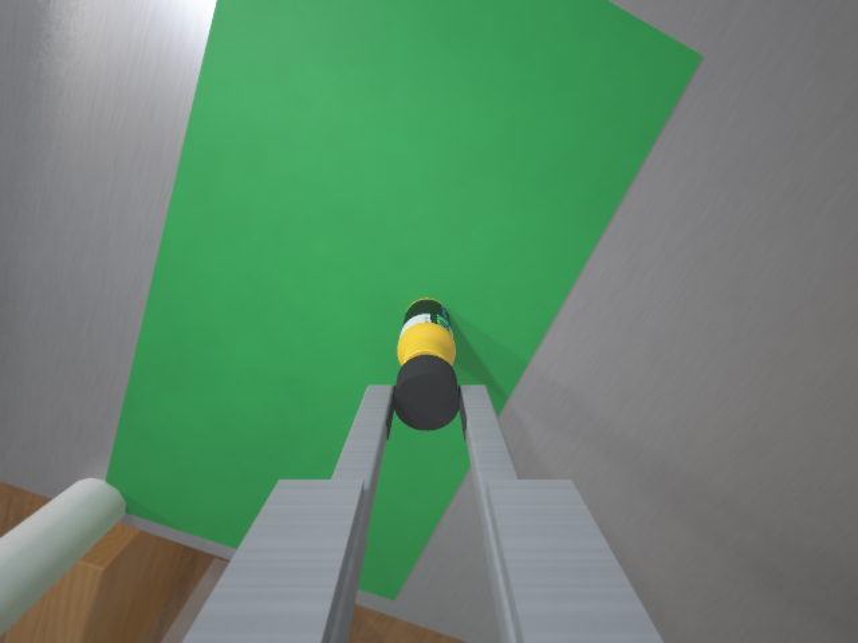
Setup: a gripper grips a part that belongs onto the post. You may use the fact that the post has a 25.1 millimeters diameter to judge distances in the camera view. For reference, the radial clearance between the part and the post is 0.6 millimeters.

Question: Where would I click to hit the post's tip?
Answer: (426, 372)

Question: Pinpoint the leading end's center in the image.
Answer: (426, 381)

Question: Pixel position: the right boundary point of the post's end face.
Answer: (449, 373)

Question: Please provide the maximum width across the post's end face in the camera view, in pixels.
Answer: 46

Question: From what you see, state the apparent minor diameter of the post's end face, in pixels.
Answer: 42

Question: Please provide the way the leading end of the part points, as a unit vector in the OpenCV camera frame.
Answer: [0.00, -0.34, 0.94]

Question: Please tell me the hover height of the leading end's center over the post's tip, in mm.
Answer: 10.3

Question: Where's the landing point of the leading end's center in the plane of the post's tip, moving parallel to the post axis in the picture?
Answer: (426, 372)

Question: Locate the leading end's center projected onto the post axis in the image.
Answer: (425, 381)

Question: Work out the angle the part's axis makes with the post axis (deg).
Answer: 4
